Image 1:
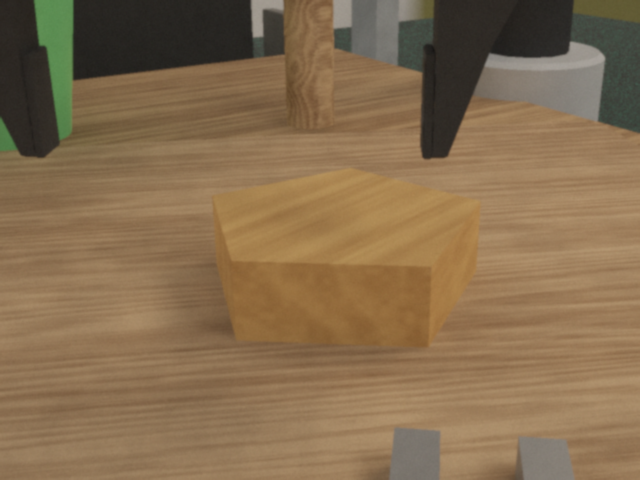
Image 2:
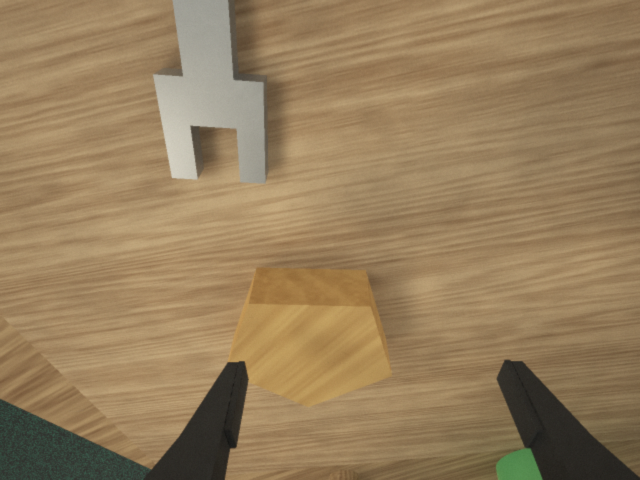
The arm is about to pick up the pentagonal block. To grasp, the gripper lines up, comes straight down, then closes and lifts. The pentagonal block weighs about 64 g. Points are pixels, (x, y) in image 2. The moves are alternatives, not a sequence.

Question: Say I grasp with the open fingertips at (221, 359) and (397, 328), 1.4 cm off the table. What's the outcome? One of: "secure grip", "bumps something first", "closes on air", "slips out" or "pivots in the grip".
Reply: secure grip

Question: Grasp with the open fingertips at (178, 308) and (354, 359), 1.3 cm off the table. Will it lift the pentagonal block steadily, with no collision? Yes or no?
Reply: No

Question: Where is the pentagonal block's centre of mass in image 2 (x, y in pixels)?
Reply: (309, 337)

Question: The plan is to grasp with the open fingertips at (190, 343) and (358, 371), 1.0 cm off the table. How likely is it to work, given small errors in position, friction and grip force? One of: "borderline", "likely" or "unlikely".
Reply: borderline

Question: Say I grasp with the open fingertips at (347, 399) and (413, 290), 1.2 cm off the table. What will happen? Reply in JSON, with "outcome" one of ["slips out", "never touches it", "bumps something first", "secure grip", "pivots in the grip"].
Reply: {"outcome": "slips out"}

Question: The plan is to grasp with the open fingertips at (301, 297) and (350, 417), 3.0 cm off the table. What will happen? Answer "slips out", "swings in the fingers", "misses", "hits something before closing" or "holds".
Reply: misses

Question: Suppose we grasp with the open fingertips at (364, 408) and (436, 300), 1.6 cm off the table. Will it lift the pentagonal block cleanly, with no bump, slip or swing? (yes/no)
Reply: no

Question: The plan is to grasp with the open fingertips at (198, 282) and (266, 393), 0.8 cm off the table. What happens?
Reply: It slips out as the fingers close.

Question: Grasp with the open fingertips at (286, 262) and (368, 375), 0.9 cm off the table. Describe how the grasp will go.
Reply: It's held firmly, and lifts cleanly.

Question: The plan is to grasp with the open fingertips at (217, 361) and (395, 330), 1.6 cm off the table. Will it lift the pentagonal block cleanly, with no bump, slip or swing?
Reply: Yes.
